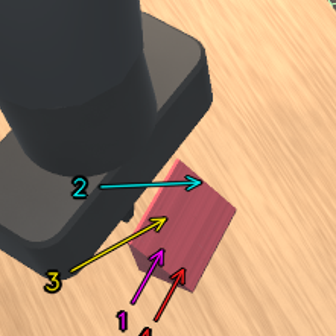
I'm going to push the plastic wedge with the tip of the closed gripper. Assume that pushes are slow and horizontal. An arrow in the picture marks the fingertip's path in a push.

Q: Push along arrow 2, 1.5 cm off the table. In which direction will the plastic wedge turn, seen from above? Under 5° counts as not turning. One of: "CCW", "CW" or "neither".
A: CW
